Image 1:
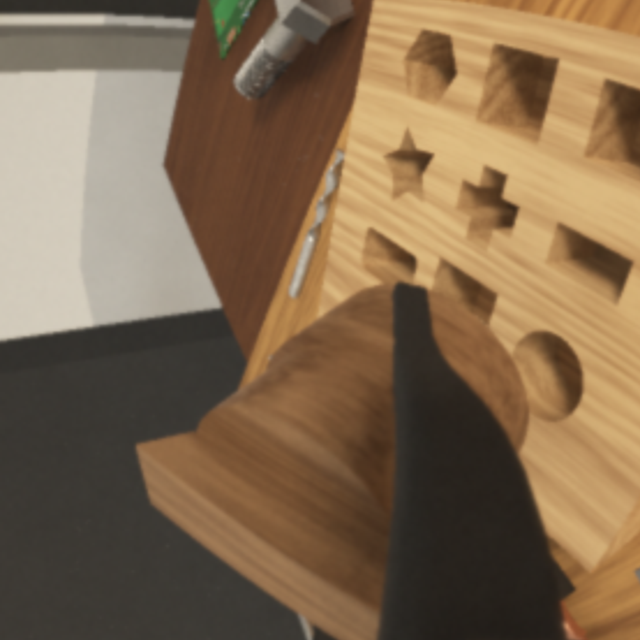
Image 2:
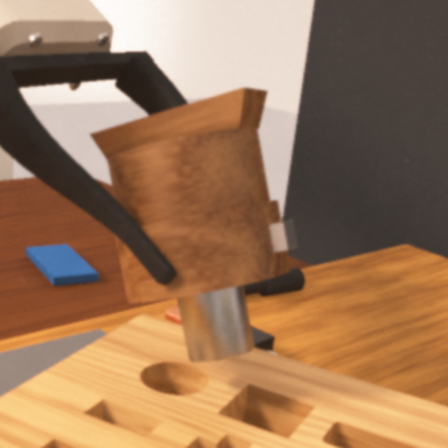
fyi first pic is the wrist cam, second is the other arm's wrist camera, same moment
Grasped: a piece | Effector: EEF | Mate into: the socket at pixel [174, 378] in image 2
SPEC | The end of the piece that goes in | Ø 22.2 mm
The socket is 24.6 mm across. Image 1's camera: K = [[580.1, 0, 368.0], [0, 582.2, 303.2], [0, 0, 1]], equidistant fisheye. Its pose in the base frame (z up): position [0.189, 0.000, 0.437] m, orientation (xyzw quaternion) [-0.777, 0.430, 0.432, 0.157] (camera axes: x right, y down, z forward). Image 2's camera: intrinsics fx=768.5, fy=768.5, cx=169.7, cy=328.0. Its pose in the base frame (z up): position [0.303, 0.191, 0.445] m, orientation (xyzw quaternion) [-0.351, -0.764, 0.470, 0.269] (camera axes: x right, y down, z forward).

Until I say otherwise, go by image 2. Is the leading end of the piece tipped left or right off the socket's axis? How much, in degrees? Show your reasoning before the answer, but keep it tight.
Leading end at [221, 354]
50 mm back along its center line: [193, 204]
If it were straight, that would be at [239, 207]
The difference has a component of 46.4 px left
At about 3.19 px/mm, that's 46.4 / 3.19 = 14.5 mm
Its back end leans asin(14.5 / 50) = 17° that way, so its leading end points right
Answer: Right, 17°
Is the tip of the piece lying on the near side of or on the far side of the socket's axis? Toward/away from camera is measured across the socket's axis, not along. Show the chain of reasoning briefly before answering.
Image 2: leading end at [221, 354], socket at [174, 378]
Image 1: leading end at [461, 346], socket at [545, 376]
Let g be the gap along the axis, d the offset away from image 2's camera, and s the offset to the right in image 2
s ≈ 15.1 mm
In image 2 it looks 9.2 mm out along the axis: 0.88 g + 0.47 d - 0.01 s = 9.2
In image 1 it looks -14.8 mm across the axis (down is positive): 0.92 d - 0.4 s = -14.8
Solving: g = 15.7 mm, d = -9.5 mm
Answer: Near side
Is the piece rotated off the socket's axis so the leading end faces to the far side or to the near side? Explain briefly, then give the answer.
If it were straight, the piece would be seen about 64° from end-on
It's seen about 81° from end-on
Its back end leans 81 - 64 = 17° to the far side, so its leading end points to the near side
Answer: Near side
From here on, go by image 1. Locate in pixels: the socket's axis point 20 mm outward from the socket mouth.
[495, 394]
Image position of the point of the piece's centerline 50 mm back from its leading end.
[352, 461]
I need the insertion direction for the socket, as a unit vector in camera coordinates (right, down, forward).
[0.81, -0.13, 0.58]
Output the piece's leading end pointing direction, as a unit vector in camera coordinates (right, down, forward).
[0.55, -0.41, 0.73]
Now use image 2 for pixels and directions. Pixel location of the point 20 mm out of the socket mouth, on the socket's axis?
[179, 326]
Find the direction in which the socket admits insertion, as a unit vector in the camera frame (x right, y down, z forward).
[-0.08, 0.91, 0.41]
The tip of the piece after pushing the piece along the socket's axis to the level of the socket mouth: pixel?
[216, 395]
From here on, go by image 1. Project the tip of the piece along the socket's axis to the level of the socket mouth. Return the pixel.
[501, 335]
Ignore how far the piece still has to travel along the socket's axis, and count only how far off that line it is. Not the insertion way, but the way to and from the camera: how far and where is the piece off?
11.1 mm too far from the camera
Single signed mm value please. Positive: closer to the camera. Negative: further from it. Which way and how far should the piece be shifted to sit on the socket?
11.1
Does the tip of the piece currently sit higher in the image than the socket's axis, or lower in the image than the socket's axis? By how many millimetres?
Higher, 14.0 mm
